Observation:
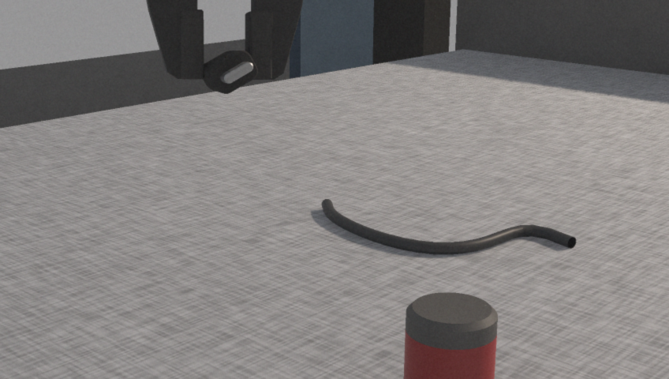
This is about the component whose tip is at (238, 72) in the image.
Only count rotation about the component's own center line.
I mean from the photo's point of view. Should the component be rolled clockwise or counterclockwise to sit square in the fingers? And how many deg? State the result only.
30° clockwise
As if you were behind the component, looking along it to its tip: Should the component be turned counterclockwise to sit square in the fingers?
Yes
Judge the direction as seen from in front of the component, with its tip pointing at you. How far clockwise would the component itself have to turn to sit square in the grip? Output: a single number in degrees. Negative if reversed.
30
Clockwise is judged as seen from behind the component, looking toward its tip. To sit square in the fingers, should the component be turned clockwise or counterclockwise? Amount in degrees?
30° counterclockwise
